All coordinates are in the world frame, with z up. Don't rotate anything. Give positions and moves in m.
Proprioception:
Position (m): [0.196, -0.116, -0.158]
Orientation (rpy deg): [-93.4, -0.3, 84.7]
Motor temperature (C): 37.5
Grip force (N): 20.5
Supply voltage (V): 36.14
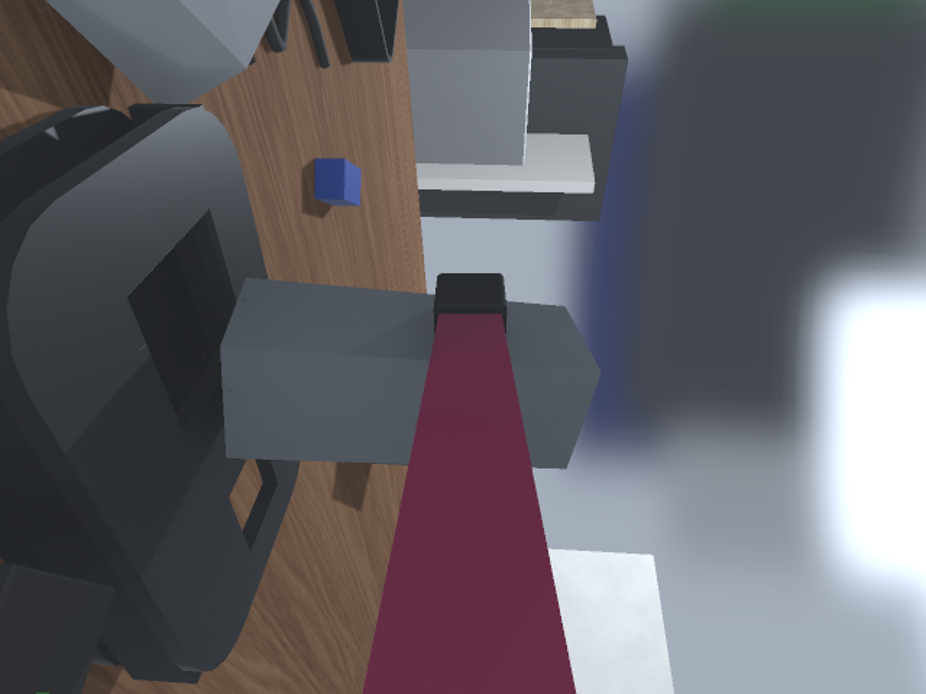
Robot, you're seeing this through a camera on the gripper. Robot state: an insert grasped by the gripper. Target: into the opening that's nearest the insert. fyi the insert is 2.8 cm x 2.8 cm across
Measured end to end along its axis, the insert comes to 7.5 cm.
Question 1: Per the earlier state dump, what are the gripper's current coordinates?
[0.196, -0.116, -0.158]
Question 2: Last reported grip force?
20.5 N
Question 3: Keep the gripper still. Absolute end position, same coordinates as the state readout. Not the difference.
[0.196, -0.116, -0.158]
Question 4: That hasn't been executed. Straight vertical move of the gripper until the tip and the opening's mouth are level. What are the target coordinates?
[0.196, -0.116, -0.163]
